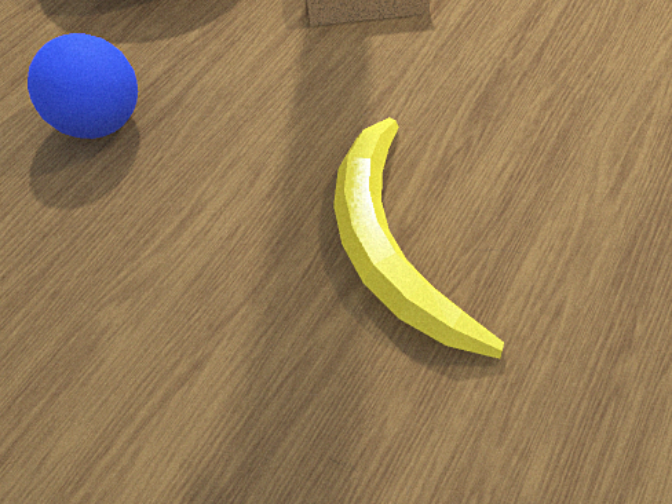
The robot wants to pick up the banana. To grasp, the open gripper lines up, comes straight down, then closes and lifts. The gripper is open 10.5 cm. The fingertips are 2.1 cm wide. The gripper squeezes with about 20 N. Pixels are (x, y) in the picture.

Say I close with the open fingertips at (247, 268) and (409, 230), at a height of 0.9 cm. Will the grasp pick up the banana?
Yes.
